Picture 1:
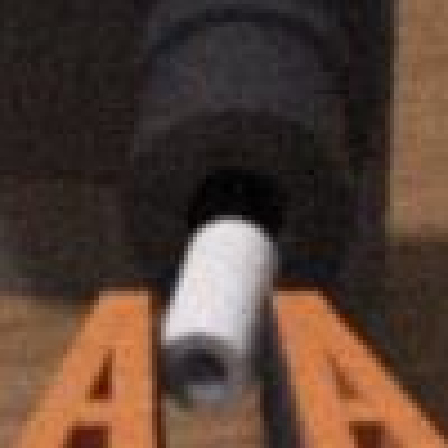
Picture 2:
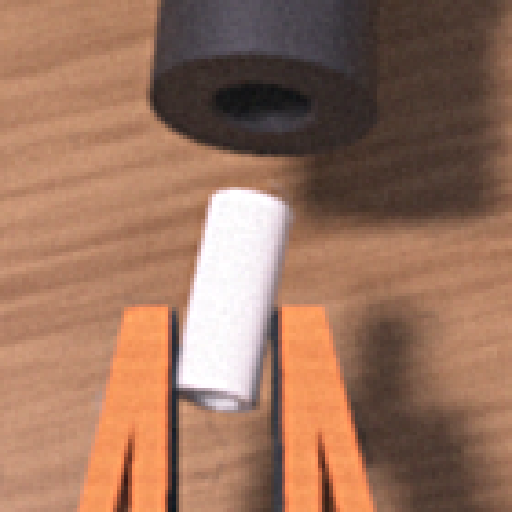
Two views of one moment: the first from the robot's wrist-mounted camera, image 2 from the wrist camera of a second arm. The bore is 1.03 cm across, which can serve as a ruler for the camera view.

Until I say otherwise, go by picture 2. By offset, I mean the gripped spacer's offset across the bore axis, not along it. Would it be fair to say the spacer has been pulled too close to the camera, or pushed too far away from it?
pulled
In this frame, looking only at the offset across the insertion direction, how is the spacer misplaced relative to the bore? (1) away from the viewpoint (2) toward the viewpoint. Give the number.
2
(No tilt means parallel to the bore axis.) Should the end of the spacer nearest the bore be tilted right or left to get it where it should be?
left
